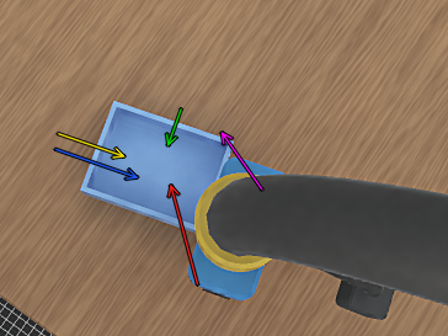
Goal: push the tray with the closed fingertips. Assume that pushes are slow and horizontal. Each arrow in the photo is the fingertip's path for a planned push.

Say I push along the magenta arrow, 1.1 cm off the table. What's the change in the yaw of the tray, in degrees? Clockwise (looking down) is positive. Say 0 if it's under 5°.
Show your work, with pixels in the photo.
The push goes from (261, 189) to (222, 133).
In the photo, it goes mostly up.
The center of mass is at (158, 169).
The push's line passes right of the center of mass.
Pushing up, right of the center of mass, turns it counterclockwise.
Answer: -18
